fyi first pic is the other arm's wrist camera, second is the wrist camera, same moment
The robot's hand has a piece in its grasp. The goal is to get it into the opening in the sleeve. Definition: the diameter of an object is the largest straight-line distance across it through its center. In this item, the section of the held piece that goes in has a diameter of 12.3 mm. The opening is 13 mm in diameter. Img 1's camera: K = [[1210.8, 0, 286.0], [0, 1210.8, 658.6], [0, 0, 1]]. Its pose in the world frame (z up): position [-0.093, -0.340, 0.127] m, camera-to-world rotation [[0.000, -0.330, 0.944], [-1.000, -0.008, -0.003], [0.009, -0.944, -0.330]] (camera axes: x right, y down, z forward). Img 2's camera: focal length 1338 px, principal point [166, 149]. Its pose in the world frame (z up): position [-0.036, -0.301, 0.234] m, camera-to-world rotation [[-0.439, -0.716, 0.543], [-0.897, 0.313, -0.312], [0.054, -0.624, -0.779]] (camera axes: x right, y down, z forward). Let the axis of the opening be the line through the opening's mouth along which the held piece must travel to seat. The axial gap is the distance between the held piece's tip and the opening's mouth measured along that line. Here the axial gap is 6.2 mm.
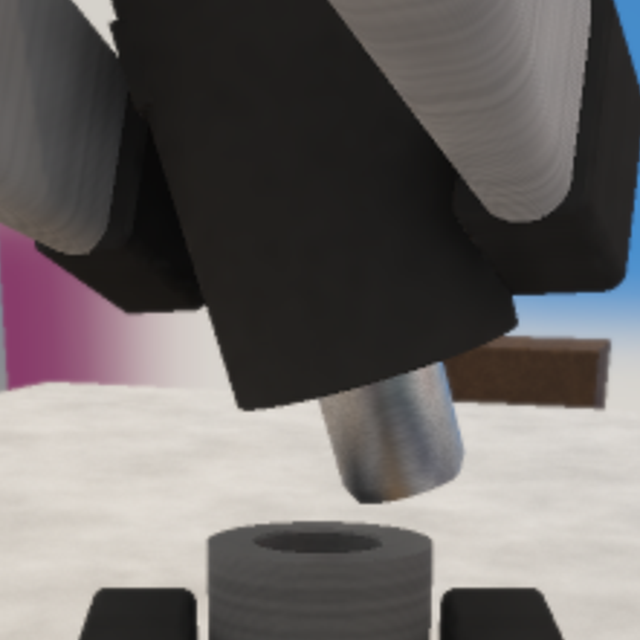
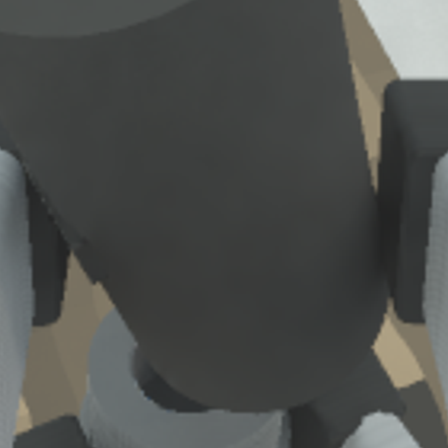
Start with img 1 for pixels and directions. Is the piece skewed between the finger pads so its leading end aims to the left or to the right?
right
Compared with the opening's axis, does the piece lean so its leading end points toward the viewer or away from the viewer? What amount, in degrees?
away, 3.7 deg
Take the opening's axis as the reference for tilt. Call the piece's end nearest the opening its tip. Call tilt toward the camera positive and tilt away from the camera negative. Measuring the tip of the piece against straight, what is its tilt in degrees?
-3.7°
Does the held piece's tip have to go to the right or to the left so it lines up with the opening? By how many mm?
left, 8.8 mm
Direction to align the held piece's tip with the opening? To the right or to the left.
left
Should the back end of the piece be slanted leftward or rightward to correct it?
It should be slanted rightward.
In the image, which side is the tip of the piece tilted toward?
Right
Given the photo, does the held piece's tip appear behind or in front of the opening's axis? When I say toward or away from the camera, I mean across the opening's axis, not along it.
in front
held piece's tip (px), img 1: [408, 485]
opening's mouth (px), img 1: [319, 540]
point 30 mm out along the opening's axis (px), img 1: [322, 232]
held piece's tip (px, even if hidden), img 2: [275, 333]
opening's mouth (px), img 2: [188, 362]
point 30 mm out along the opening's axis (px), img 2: [199, 198]
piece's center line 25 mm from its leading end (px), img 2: [236, 231]
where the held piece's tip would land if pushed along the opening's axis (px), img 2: [270, 363]
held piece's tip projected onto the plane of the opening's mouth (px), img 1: [406, 548]
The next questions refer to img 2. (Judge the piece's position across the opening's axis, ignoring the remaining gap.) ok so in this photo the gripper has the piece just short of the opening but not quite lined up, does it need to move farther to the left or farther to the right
farther to the left
